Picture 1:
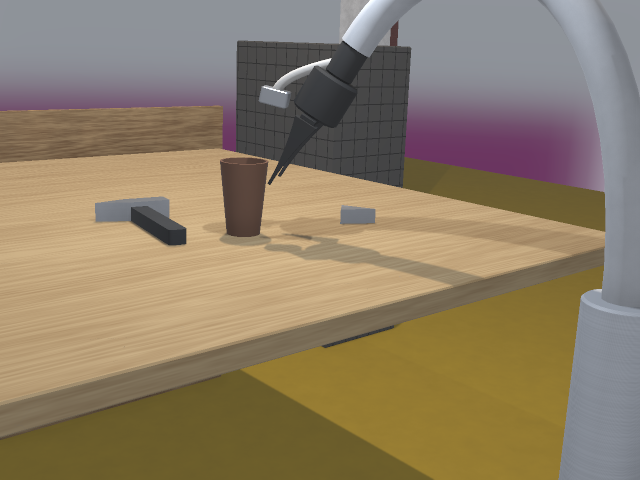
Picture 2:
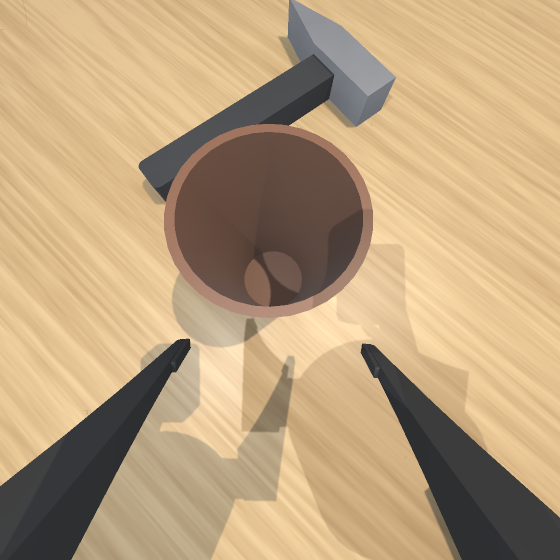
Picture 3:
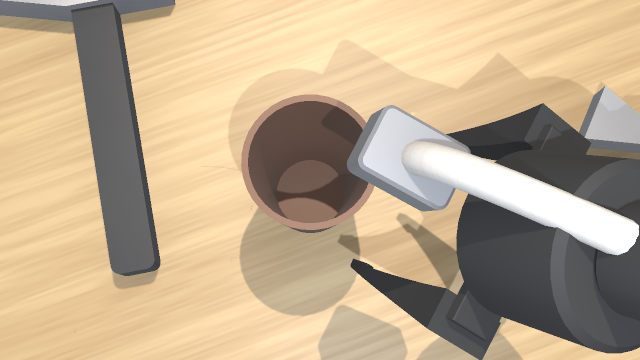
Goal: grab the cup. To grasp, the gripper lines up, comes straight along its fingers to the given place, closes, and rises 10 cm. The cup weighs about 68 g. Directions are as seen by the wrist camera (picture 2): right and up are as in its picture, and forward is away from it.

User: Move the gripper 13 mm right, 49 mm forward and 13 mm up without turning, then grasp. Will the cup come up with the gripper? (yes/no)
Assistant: no
